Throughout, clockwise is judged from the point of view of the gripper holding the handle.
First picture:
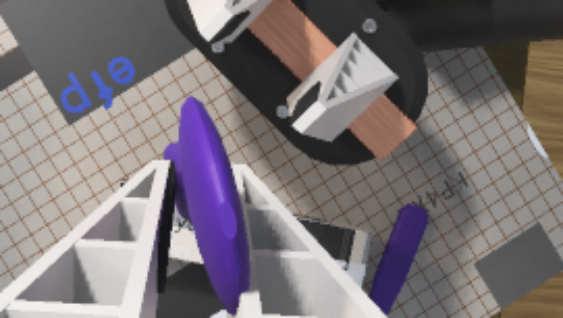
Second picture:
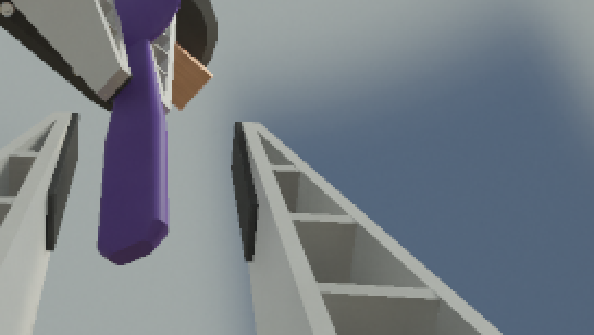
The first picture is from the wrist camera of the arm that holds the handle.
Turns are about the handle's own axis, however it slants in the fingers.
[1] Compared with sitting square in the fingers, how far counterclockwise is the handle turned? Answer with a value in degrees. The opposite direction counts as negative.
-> 15
